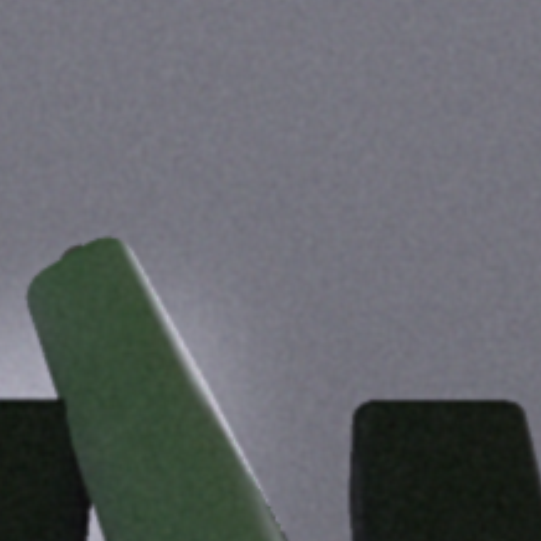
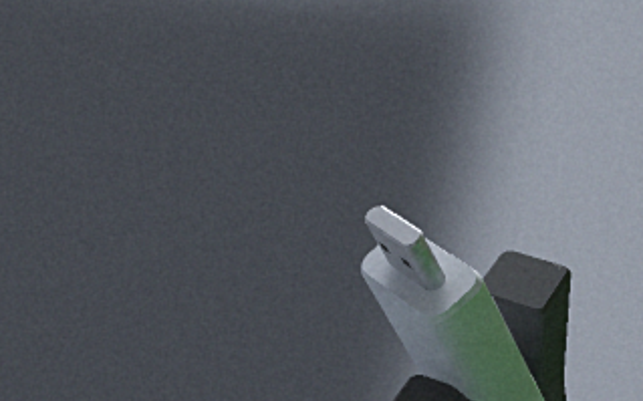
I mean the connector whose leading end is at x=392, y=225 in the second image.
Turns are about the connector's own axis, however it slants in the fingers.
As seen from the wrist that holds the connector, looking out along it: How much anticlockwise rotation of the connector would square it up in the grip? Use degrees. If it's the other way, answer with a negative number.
-26.8
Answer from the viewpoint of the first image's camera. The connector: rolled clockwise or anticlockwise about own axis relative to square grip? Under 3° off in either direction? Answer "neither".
anticlockwise
